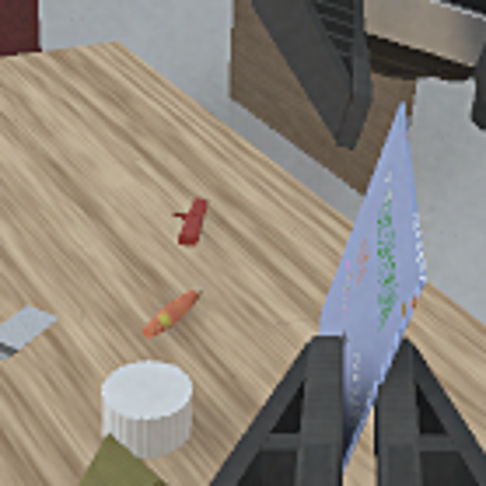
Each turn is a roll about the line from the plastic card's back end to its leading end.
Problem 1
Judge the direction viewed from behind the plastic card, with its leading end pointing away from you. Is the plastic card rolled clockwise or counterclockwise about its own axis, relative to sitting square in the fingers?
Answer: clockwise

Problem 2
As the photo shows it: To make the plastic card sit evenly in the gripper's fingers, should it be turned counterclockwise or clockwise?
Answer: counterclockwise

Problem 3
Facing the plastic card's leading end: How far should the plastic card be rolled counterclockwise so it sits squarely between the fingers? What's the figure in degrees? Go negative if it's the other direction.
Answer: -19

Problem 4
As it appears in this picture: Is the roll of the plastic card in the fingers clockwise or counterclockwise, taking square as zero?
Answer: clockwise
